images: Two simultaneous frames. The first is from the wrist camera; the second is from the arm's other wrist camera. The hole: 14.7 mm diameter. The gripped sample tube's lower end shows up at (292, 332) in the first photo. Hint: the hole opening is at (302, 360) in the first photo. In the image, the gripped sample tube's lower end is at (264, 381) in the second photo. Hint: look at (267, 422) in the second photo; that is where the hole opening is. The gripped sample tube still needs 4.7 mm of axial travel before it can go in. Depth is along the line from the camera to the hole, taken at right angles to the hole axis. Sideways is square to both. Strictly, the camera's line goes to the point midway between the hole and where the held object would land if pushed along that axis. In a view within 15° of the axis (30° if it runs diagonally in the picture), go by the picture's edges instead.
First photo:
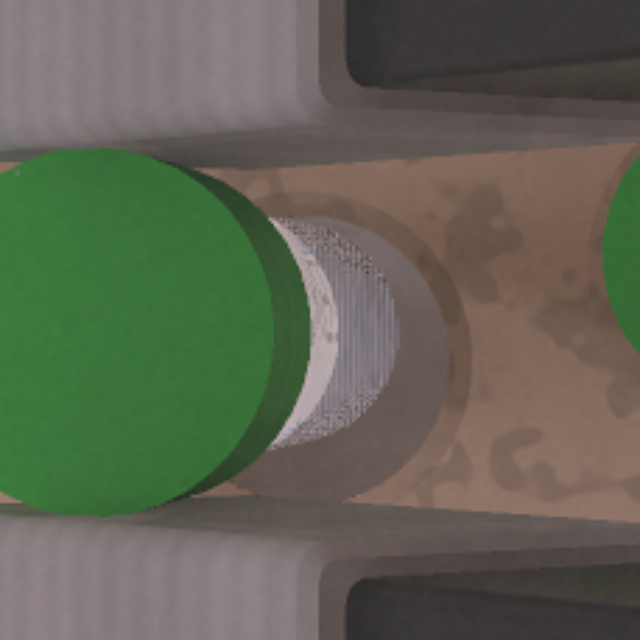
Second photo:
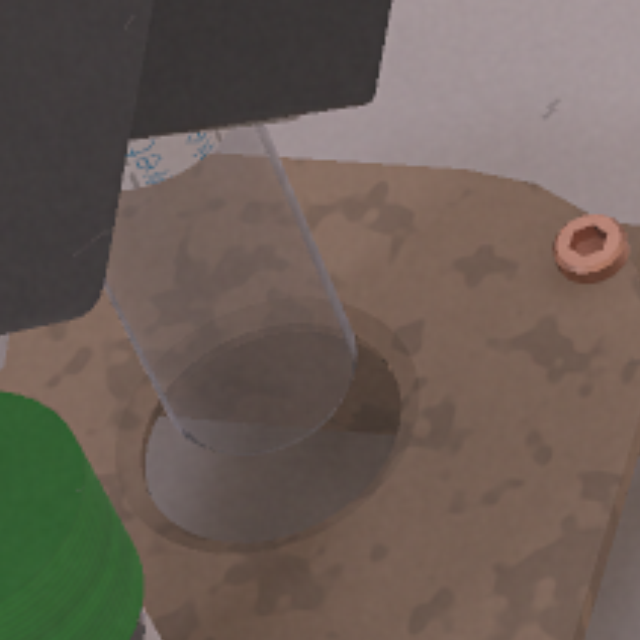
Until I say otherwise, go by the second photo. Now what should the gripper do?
It's lined up and straight, so push it straight in.
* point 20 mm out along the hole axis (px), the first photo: (238, 367)
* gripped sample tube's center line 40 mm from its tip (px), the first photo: (135, 332)
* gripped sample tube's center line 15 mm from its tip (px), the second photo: (186, 210)
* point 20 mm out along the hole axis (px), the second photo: (160, 197)
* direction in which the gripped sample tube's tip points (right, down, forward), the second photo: [0.12, 0.68, 0.72]
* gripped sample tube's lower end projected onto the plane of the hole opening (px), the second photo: (288, 431)
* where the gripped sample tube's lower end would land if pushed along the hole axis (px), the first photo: (306, 332)
